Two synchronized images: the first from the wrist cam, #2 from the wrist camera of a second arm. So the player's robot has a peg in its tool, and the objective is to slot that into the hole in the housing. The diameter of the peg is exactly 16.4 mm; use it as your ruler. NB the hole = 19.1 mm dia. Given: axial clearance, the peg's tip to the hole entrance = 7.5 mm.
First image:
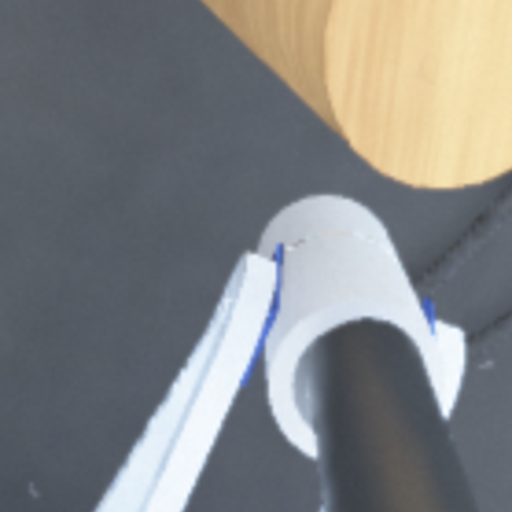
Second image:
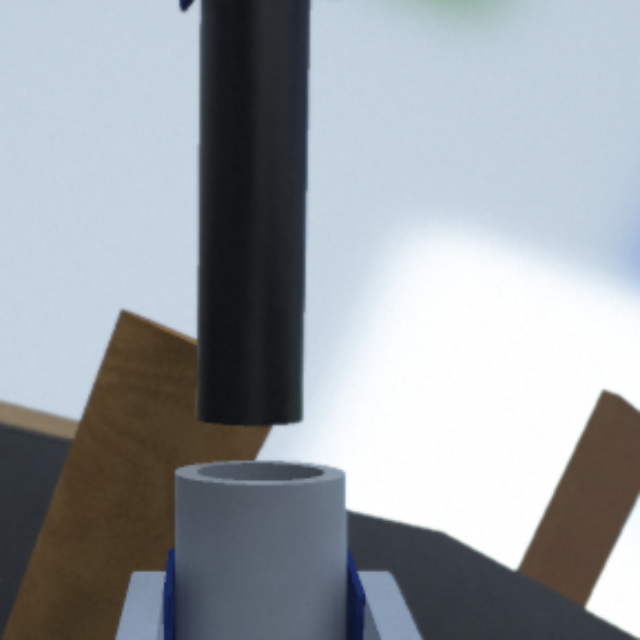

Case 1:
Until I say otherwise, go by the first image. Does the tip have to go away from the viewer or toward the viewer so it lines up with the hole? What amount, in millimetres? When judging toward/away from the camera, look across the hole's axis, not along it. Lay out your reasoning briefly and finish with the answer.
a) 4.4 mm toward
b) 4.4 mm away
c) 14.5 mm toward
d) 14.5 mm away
The first image: tip at x=365, y=373, hole at x=357, y=384
The second image: tip at x=249, y=419, hole at x=260, y=471
Let g be the gap along the axis, d the offset away from the first image's camera, and s the offset to the right in the first image
s ≈ 1.5 mm
In the first image it looks -1.3 mm out along the axis: 0.37 g + 0.93 d - 0.01 s = -1.3
In the second image it looks 8.0 mm out along the axis: 0.99 g - 0.11 d + 0.09 s = 8.0
Solving: g = 7.5 mm, d = -4.4 mm
=> b

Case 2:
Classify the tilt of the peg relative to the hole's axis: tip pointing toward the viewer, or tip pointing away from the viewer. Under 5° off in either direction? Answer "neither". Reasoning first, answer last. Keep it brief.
If it were straight, the peg would be seen about 21° from end-on
It's seen about 24° from end-on
Its tail end leans 24 - 21 = 3° away from the viewer, so its tip points toward the viewer
=> neither
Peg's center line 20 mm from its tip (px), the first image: x=381, y=436
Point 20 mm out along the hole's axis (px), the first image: x=372, y=440
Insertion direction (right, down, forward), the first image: [-0.09, -0.29, 0.95]
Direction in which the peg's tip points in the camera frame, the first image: [-0.09, -0.33, 0.94]
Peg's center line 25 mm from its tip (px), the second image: x=251, y=255
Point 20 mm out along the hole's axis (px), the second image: x=260, y=337
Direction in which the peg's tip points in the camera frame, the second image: [-0.01, 1.00, 0.07]
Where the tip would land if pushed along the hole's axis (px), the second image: x=249, y=467
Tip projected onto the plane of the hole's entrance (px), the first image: x=360, y=354

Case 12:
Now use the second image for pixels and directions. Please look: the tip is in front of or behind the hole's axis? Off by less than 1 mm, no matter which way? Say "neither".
Behind

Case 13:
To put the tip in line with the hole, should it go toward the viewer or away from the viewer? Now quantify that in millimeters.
4.3 mm toward
